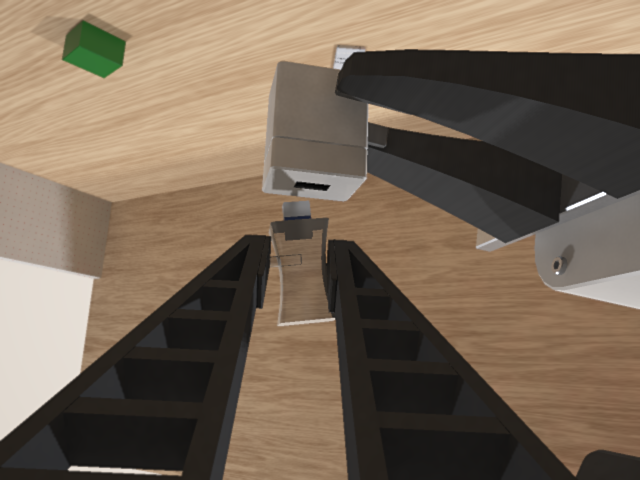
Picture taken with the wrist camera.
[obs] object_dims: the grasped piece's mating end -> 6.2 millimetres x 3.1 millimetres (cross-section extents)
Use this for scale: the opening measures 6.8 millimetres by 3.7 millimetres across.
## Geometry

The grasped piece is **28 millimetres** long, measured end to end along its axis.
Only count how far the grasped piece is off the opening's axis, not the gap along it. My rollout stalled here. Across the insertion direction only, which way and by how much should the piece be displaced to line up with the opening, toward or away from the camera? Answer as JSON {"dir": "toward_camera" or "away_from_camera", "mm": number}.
{"dir": "toward_camera", "mm": 11.0}
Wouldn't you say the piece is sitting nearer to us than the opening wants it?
No
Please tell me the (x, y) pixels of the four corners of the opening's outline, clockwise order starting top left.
(297, 181), (329, 185), (325, 190), (294, 187)
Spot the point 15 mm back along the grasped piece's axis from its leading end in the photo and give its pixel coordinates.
(301, 266)
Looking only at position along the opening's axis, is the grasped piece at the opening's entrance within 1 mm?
yes
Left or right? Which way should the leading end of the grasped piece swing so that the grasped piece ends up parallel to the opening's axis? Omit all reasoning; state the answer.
right
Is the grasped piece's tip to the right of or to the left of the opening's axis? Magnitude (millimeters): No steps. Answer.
3.5 mm left
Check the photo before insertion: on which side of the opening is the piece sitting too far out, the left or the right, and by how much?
The left, 3.5 mm
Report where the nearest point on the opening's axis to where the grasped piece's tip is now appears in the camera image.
(311, 189)
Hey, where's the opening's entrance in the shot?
(311, 186)
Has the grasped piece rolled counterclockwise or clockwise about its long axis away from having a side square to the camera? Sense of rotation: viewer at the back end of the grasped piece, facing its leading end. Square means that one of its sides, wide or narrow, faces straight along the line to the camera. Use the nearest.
clockwise
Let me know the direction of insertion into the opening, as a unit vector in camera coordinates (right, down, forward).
[0.05, -0.97, 0.23]
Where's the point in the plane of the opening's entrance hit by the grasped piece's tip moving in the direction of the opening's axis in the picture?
(295, 200)
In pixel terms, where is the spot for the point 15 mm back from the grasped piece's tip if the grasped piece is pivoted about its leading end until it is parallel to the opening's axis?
(291, 265)
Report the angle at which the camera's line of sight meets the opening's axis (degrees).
71
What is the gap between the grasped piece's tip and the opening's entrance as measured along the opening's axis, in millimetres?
0.6
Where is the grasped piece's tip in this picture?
(295, 203)
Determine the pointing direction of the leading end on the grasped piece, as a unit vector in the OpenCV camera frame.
[-0.10, -0.98, 0.19]
